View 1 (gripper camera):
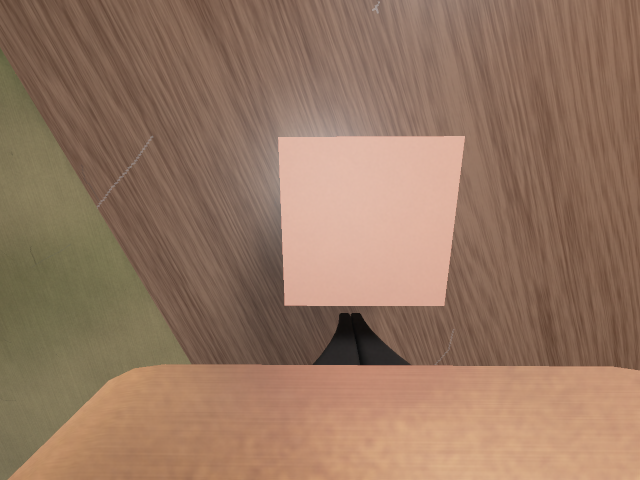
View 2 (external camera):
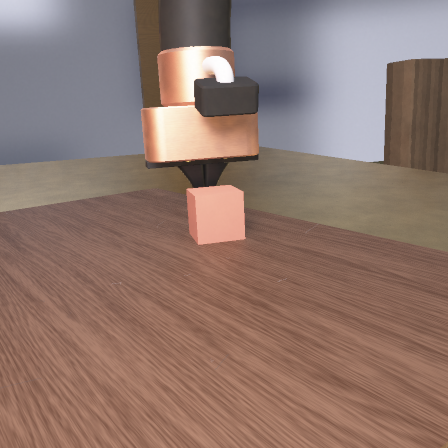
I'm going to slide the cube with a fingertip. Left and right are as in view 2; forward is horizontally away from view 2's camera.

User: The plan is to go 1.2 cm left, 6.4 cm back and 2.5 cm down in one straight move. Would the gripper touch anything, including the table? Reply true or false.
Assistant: true
